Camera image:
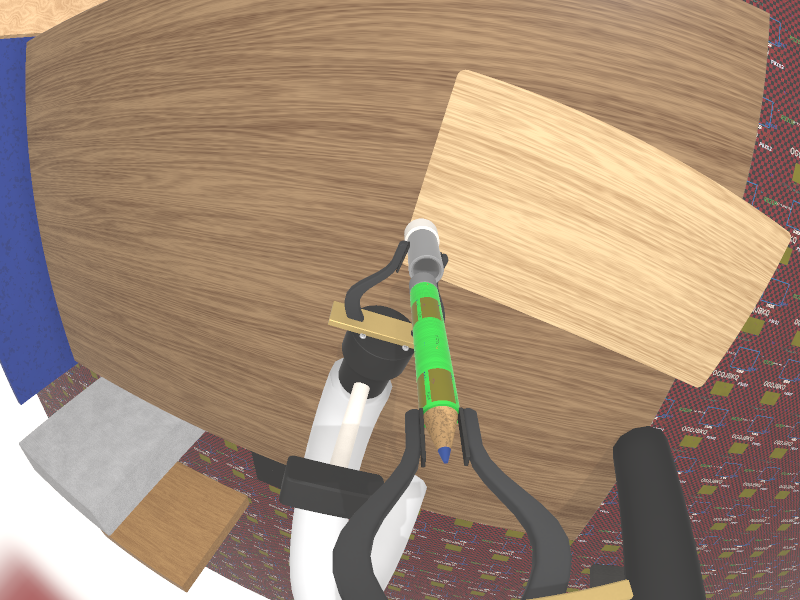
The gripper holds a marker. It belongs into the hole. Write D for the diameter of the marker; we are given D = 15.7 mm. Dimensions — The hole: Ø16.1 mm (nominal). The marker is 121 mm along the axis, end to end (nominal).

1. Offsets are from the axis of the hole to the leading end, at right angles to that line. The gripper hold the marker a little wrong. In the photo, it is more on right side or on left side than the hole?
Left side
